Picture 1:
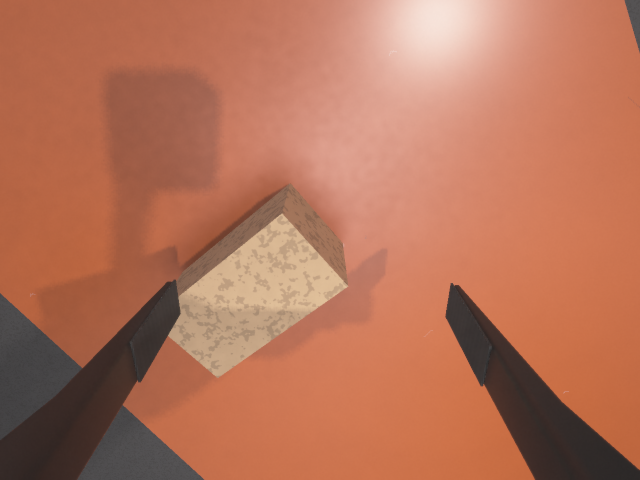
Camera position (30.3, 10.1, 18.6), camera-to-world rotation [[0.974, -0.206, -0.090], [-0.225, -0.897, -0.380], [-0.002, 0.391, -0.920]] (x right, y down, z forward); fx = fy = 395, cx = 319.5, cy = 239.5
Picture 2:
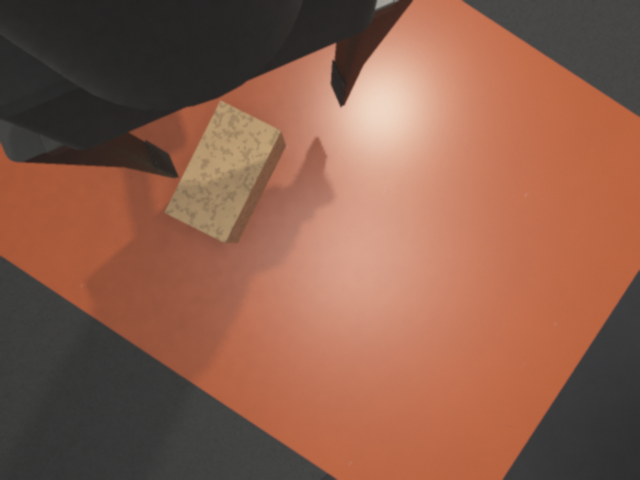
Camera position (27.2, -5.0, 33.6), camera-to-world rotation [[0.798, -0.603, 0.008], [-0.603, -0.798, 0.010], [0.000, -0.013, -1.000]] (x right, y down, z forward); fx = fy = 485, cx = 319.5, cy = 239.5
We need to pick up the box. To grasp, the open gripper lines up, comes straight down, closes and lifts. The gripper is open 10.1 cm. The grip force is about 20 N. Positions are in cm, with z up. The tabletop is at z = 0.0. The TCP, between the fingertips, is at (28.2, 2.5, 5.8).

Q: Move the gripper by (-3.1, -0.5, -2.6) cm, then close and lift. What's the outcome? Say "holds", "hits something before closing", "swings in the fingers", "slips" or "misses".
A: holds

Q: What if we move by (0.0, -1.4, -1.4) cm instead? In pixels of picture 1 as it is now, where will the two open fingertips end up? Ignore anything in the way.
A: (201, 306) and (440, 308)

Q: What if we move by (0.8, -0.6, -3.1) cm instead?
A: (222, 267) and (445, 270)
